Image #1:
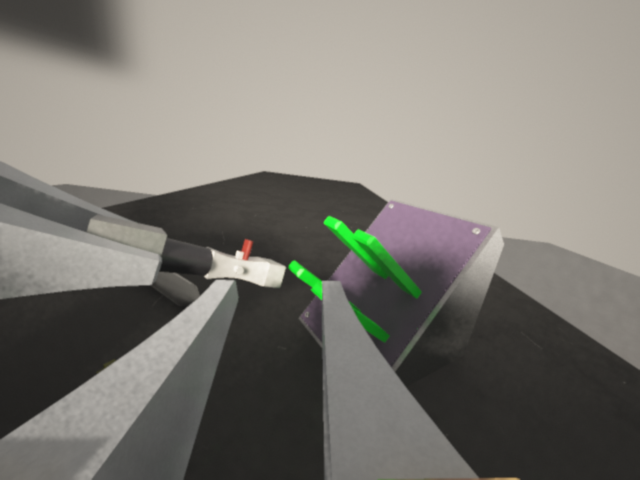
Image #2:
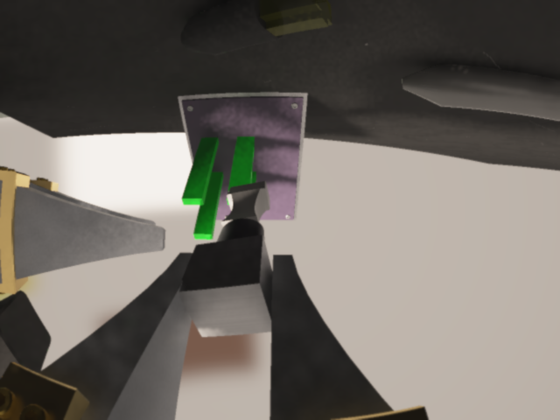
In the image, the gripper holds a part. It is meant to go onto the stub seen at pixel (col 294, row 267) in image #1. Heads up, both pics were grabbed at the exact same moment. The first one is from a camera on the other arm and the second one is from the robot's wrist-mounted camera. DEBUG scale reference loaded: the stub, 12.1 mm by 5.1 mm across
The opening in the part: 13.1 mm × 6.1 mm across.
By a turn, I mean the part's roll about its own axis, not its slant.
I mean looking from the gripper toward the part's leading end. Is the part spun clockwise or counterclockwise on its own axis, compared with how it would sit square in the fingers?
counterclockwise
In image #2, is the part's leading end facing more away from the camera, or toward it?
away
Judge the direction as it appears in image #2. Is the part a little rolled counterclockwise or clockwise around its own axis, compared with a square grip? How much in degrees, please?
11° counterclockwise
